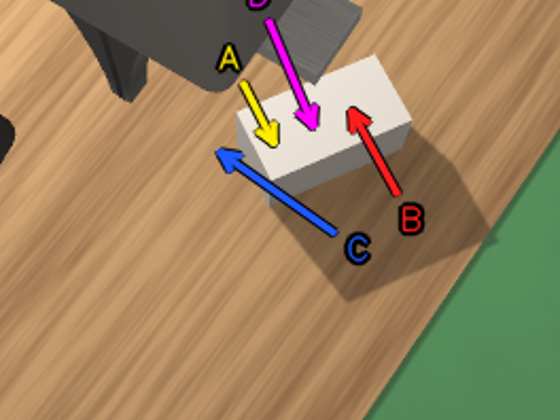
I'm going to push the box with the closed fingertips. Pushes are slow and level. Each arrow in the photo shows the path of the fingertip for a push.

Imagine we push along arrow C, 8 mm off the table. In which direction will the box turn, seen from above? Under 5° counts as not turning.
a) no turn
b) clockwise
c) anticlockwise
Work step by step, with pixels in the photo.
The push goes from (333, 232) to (221, 153).
In the photo, it goes mostly left.
The center of mass is at (321, 131). Projected to the push's height, it's at (320, 137).
The push's line passes below the center of mass.
Pushing left, below the center of mass, turns it clockwise.
Answer: b
